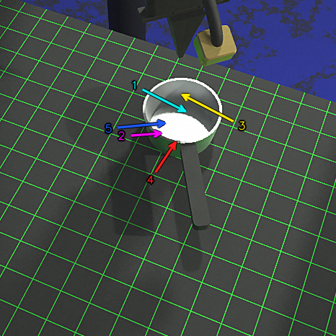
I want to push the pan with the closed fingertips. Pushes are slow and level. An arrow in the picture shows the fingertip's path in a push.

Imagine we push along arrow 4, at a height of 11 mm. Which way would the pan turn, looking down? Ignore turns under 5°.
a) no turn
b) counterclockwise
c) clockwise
a
